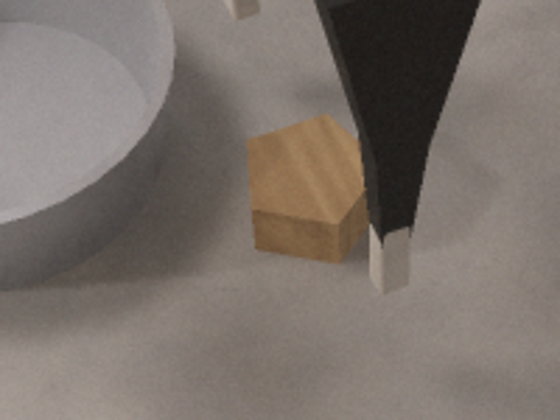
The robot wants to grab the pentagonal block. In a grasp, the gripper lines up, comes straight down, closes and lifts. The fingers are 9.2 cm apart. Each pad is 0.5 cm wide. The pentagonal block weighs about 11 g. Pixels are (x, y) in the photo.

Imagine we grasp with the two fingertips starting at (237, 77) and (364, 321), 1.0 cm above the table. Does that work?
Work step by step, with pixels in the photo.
Way in: clear.
The fingers overlap it by 0.8 cm from their tips.
Width at the pads: 3.5 cm
Once gripped, the pads press on it about 20° from head-on.
Weight: about 11 g
Center of mass: (310, 190), 0.4 cm horizontally from the middle of where it's gripped
The pads can hold that.
Answer: Yes
